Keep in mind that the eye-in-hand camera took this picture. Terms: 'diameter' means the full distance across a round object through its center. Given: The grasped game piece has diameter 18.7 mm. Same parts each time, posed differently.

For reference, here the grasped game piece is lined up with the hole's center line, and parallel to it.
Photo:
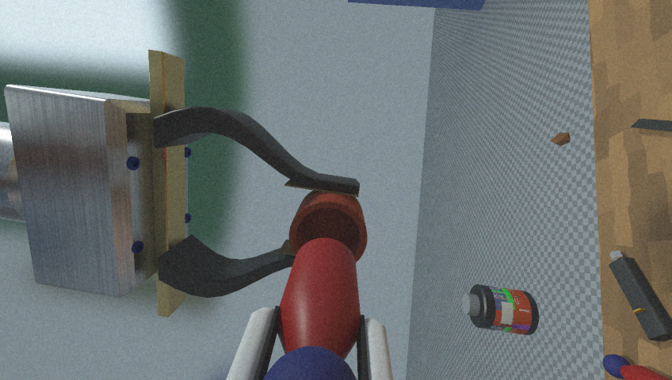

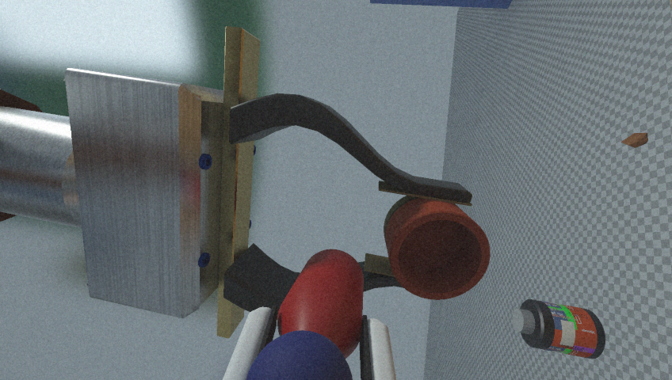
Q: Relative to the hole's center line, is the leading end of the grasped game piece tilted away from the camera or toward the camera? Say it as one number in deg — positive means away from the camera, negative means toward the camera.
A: 9.2
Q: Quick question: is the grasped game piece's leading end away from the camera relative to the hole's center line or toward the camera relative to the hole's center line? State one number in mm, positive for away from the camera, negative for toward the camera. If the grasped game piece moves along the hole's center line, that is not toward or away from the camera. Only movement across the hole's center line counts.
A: 1.1
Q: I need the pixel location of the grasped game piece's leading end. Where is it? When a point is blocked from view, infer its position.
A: (332, 278)
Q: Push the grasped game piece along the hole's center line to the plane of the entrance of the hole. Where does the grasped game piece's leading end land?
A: (333, 275)
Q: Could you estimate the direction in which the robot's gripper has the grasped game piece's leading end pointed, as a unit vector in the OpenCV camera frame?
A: [0.11, -0.10, 0.99]

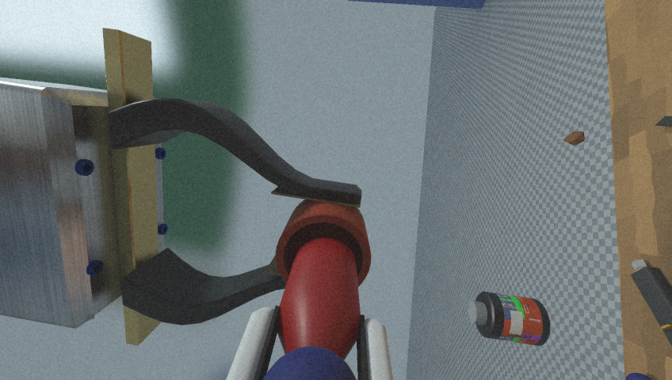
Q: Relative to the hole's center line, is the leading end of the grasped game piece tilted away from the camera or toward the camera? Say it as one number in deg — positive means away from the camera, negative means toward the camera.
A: -0.1
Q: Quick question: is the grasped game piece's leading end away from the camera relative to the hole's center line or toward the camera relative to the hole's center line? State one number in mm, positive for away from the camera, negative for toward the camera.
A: 1.8
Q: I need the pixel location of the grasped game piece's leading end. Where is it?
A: (325, 265)
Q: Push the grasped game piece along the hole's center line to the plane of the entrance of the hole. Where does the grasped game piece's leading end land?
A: (325, 265)
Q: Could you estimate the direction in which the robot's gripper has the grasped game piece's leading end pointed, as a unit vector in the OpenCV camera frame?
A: [0.02, -0.26, 0.96]

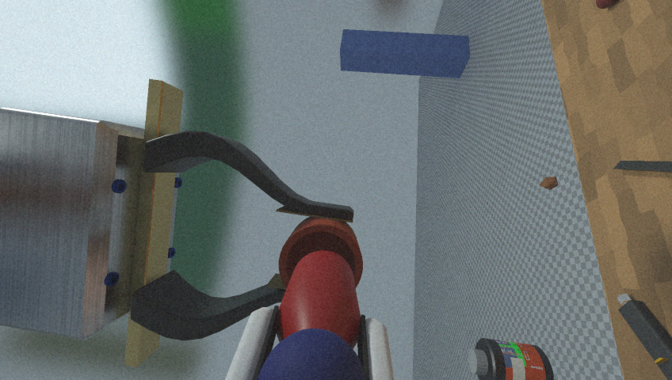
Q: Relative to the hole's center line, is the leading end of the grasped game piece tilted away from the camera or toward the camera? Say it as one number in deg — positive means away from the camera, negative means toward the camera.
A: 0.0
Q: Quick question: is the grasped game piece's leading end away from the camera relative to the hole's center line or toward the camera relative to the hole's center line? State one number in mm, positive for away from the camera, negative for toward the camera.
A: 0.6
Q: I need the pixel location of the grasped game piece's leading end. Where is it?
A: (322, 280)
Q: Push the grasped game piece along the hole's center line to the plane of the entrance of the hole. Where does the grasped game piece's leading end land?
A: (324, 268)
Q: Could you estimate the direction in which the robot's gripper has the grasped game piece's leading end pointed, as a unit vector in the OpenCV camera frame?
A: [-0.01, -0.08, 1.00]

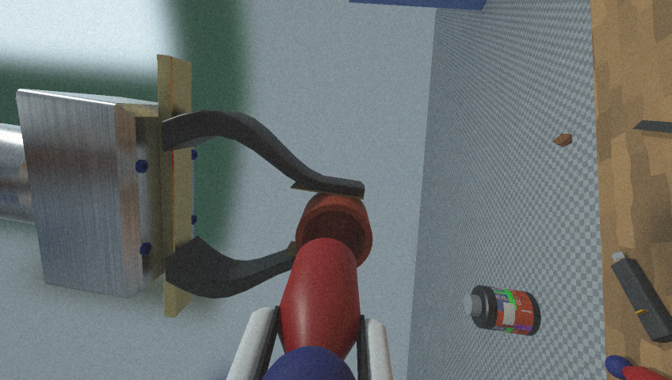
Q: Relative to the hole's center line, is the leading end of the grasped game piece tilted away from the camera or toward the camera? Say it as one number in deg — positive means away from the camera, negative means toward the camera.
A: 0.0
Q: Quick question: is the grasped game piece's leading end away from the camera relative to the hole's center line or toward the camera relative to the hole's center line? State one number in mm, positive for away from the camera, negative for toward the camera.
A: -1.1
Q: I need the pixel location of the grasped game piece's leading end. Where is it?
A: (325, 265)
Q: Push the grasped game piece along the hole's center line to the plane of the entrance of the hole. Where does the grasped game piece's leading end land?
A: (328, 237)
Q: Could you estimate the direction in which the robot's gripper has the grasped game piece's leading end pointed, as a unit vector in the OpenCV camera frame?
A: [0.02, -0.26, 0.96]

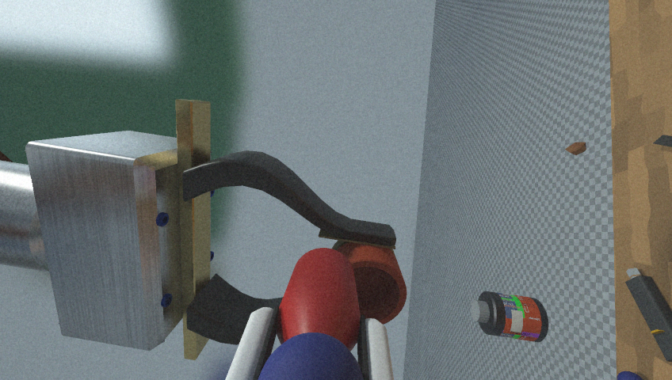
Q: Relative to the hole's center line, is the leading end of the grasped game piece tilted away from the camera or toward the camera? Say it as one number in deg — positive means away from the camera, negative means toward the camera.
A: 10.7
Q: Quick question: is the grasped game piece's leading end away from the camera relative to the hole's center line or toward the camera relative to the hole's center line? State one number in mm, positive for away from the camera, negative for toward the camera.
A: -15.5
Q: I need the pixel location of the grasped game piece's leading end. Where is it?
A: (323, 276)
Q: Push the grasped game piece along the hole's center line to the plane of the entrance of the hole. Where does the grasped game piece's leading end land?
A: (325, 258)
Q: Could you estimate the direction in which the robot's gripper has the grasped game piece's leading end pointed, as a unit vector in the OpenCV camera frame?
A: [0.00, -0.12, 0.99]

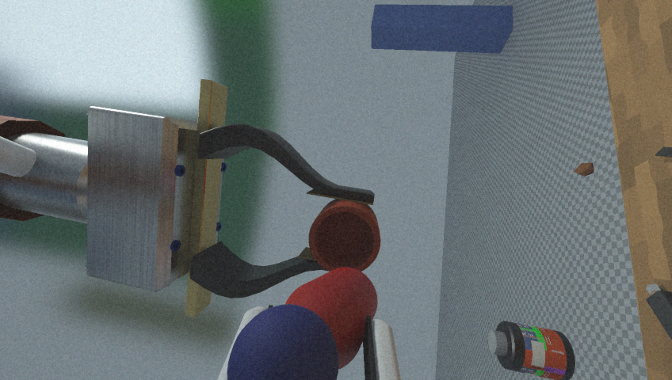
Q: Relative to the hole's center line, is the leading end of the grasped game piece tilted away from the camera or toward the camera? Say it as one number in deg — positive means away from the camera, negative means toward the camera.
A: 14.0
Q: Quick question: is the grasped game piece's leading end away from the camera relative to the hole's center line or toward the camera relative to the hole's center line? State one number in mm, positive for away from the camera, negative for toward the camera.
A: 7.8
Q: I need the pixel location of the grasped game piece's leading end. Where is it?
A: (346, 298)
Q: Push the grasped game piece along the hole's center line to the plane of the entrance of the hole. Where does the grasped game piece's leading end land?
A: (351, 261)
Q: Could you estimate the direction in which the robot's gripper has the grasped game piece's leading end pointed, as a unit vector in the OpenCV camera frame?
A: [0.26, 0.13, 0.96]
